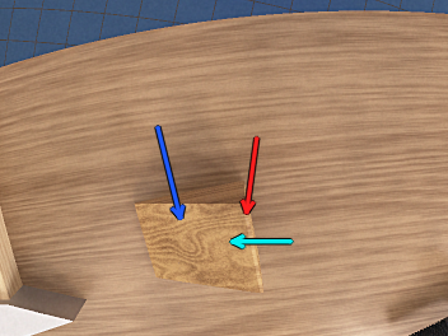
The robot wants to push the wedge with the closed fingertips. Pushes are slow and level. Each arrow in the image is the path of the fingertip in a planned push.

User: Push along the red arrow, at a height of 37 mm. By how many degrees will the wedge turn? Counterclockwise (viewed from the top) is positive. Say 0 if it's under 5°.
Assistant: -14
